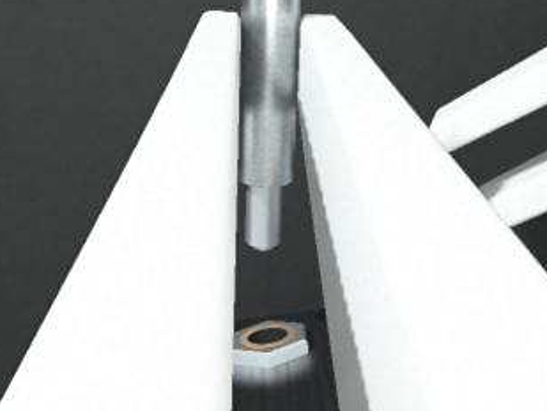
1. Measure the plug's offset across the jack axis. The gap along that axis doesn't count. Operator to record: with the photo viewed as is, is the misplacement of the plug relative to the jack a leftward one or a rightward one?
Rightward
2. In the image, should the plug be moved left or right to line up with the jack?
Left
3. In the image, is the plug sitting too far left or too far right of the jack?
Right
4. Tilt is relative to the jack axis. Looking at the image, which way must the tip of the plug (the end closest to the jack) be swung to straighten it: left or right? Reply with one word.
right
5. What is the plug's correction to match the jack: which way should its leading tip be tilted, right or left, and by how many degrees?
Right, 8 degrees
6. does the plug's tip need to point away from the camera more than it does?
no
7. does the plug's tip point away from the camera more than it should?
yes
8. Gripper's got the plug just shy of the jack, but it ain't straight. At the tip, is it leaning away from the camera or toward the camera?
Away
